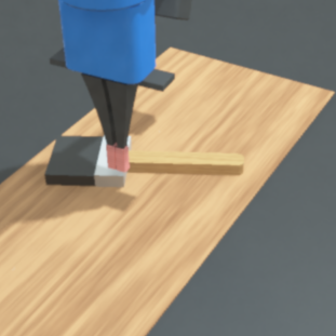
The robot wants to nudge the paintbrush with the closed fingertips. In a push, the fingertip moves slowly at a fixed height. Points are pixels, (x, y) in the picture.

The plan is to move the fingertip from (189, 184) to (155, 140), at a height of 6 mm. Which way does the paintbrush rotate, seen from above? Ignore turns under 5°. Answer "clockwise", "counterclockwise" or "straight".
counterclockwise
